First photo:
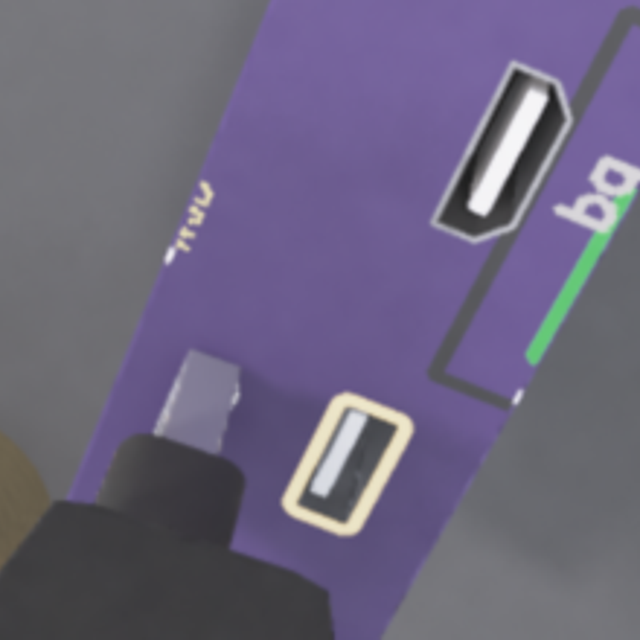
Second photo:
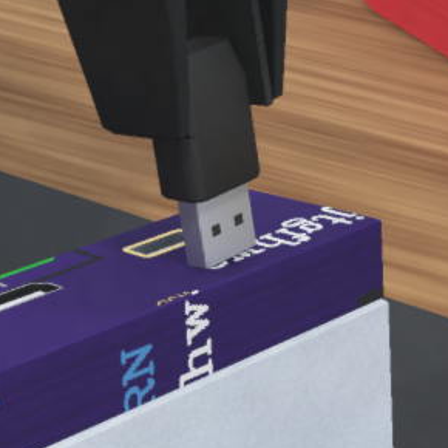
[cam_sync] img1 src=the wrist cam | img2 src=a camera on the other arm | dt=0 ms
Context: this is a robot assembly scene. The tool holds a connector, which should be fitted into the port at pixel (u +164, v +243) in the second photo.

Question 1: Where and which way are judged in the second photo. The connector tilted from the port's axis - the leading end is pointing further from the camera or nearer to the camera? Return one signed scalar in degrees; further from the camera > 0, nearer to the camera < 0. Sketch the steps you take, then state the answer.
If it were straight, the connector would be seen about 71° from end-on
It's seen about 70° from end-on
Its rear end leans 71 - 70 = 1° nearer to the camera, so its leading end points further from the camera
Answer: 1
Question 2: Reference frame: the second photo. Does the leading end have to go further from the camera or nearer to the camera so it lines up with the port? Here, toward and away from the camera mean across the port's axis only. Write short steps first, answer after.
The second photo: leading end at (222, 255), port at (164, 243)
The first photo: leading end at (192, 413), port at (346, 465)
Let g be the gap along the axis, d the offset away from the second photo's camera, and s the offset to the right in the second photo
s ≈ 9.5 mm
In the second photo it looks -2.5 mm out along the axis: 0.95 g + 0.32 d - 0.01 s = -2.5
In the first photo it looks -13.2 mm across the axis (right is positive): 0.57 d - 0.82 s = -13.2
Solving: g = 0.7 mm, d = -9.5 mm
Answer: Further
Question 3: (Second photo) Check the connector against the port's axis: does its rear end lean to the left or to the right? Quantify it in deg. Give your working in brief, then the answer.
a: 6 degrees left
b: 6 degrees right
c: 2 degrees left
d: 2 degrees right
Leading end at (222, 255)
30 mm back along its center line: (194, 79)
If it were straight, that would be at (212, 76)
The difference has a component of 18.2 px to the left
At about 6.34 px/mm, that's 18.2 / 6.34 = 2.9 mm
Its rear end leans asin(2.9 / 30) = 6° that way, so its leading end points to the right
Answer: a
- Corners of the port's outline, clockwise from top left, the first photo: (346, 403), (400, 425), (346, 525), (294, 505)
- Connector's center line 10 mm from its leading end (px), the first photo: (163, 503)
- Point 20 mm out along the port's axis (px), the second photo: (156, 129)
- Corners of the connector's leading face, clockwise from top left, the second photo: (187, 265), (237, 241), (257, 245), (207, 270)
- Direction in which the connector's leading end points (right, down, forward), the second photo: [0.18, 0.96, 0.20]
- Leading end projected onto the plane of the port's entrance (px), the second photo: (222, 259)
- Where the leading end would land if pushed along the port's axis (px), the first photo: (194, 406)
